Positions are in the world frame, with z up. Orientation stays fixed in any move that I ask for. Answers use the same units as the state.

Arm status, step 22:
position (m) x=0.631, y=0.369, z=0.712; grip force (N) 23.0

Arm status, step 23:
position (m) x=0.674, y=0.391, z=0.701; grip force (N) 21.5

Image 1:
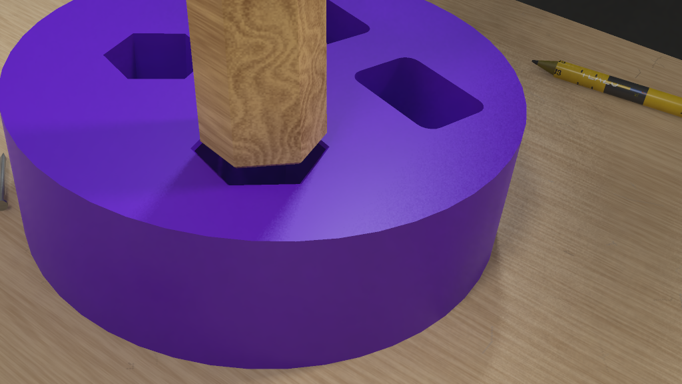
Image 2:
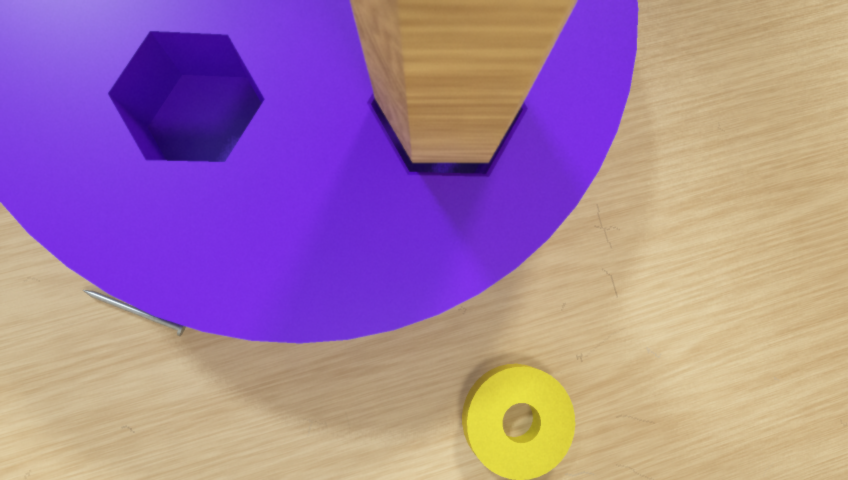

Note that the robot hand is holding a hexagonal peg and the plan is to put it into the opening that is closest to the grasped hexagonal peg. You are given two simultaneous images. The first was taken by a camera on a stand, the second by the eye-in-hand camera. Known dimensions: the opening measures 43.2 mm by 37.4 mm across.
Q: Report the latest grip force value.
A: 21.5 N

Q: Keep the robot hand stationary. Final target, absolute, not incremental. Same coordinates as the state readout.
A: x=0.674, y=0.391, z=0.701

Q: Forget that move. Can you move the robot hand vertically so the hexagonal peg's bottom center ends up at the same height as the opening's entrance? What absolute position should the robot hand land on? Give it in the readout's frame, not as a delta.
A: x=0.674, y=0.391, z=0.698
